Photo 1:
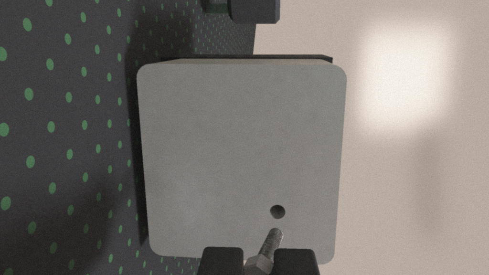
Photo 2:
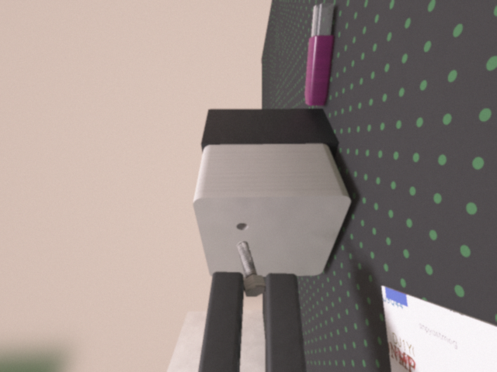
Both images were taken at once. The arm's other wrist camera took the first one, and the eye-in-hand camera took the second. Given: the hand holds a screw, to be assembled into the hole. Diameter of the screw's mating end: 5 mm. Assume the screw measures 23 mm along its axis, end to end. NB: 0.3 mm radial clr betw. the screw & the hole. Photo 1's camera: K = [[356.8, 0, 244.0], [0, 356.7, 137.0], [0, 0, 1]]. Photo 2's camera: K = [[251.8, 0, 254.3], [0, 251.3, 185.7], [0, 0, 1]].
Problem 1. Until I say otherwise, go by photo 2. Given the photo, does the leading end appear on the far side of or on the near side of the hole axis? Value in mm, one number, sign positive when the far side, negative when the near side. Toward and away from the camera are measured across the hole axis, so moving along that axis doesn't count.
-2

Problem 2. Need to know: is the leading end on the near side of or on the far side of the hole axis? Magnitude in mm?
2 mm to the near side

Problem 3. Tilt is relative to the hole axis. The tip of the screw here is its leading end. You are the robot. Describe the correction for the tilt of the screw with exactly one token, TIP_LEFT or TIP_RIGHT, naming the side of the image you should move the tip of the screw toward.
TIP_RIGHT

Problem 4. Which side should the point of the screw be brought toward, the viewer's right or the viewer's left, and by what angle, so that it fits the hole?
The viewer's right, 13°

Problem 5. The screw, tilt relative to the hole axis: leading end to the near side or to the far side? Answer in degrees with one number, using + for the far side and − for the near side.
3

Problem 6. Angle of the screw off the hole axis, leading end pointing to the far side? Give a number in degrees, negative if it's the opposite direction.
3
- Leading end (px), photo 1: x=276, y=234
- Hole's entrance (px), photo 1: x=277, y=212
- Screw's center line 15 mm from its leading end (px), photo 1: x=263, y=261
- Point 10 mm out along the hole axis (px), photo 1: x=277, y=225
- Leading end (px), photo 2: x=242, y=244
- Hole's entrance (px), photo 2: x=242, y=226
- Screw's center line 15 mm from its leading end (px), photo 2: x=250, y=274
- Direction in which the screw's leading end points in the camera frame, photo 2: [-0.26, -0.64, 0.73]
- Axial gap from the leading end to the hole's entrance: 11 mm
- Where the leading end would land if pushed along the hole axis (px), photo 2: x=242, y=223
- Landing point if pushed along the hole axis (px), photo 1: x=276, y=217
